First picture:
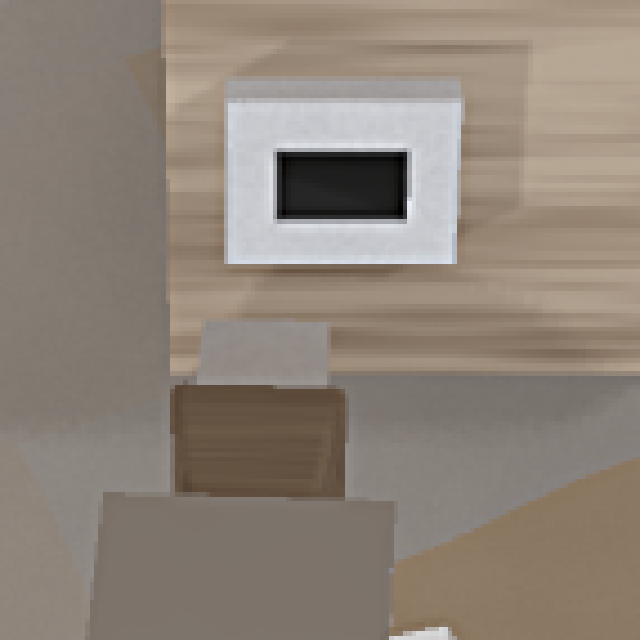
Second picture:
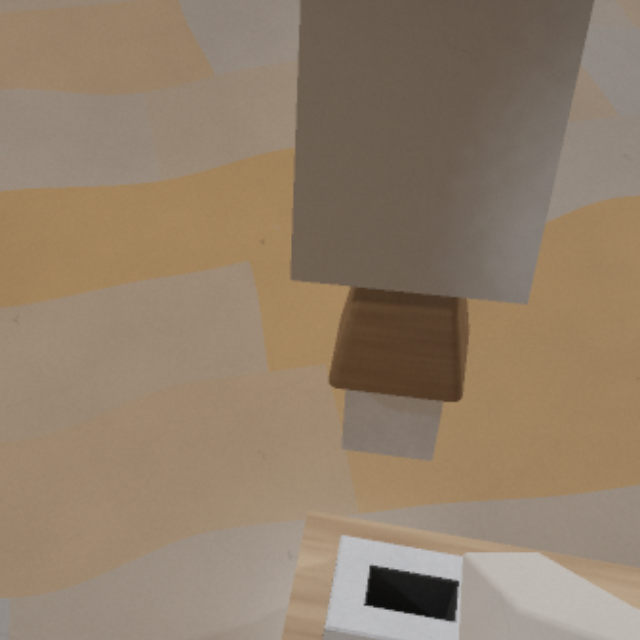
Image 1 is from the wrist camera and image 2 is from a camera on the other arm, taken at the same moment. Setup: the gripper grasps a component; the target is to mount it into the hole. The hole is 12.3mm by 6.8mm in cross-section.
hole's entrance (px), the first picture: (342, 185)
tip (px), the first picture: (266, 344)
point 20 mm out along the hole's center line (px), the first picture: (349, 274)
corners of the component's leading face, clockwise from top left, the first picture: (206, 318), (326, 321), (325, 370), (207, 367)
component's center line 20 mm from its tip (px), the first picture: (255, 481)
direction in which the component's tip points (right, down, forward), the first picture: [0.05, -0.61, 0.79]
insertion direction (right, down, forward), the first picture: [0.00, -0.52, 0.85]
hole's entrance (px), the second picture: (412, 592)
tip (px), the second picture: (389, 438)
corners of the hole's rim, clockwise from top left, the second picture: (371, 566), (456, 582), (453, 620), (366, 604)
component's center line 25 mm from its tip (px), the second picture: (408, 287)
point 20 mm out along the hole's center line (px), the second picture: (436, 503)
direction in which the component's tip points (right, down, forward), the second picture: [0.07, 0.58, 0.81]
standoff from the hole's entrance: 31.6 mm
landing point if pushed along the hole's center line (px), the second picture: (358, 590)
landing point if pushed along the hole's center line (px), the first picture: (264, 197)
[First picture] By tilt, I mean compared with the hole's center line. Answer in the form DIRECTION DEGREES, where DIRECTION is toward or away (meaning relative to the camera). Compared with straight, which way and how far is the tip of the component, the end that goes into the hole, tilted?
toward 6.2
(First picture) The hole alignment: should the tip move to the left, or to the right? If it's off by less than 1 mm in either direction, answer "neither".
right
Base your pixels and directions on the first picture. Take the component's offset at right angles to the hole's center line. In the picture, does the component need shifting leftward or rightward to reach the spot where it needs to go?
It needs shifting rightward.
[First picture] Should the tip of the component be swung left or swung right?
It should be swung left.
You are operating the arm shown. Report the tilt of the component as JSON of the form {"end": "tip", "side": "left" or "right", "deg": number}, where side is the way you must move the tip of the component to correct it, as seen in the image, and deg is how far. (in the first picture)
{"end": "tip", "side": "left", "deg": 3.2}
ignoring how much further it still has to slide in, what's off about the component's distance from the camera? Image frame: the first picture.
it's too far
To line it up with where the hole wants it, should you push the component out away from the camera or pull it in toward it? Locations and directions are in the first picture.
Pull in
